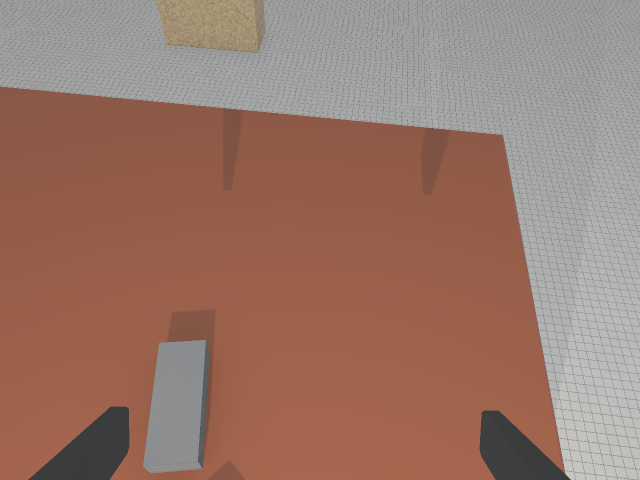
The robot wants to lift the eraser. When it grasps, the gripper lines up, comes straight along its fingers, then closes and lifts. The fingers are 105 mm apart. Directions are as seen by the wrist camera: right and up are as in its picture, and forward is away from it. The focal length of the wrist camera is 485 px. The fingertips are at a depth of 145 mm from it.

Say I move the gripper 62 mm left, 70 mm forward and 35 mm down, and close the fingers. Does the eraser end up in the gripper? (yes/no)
yes

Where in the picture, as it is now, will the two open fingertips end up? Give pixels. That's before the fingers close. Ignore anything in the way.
[50, 445] and [288, 447]

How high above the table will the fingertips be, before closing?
13 mm

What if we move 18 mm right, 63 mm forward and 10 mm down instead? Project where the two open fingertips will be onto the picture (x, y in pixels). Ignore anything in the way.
[228, 394] and [473, 396]

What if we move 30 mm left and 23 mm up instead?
[28, 350] and [380, 354]
